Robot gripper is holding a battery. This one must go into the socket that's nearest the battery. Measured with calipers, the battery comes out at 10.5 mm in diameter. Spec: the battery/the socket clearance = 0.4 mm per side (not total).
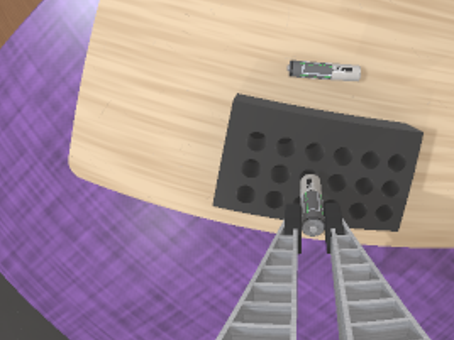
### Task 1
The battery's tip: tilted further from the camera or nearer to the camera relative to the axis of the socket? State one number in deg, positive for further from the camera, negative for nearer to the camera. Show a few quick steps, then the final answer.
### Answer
Tip at (310, 181)
30 mm back along its center line: (312, 211)
If it were straight, that would be at (317, 202)
The difference has a component of 7.9 px further from the camera
At about 1.84 px/mm, that's 7.9 / 1.84 = 4.3 mm
Its tail end leans asin(4.3 / 30) = 8° that way, so its tip points nearer to the camera
Answer: -8

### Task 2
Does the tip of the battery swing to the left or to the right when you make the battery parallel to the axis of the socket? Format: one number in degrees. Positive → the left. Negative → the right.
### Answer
7

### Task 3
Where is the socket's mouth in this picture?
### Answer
(308, 178)

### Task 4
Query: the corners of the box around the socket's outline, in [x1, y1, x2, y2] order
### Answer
[298, 169, 318, 188]

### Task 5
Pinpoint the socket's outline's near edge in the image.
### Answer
(305, 170)

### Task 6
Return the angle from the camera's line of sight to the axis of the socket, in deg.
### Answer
20 degrees

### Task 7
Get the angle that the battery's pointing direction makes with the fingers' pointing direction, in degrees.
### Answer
0 degrees

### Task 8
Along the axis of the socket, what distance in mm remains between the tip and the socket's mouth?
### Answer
Unclear at this size: probably 0 to 15 mm. A closer look would help.

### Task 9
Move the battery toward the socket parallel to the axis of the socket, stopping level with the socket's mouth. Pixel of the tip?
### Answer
(308, 176)
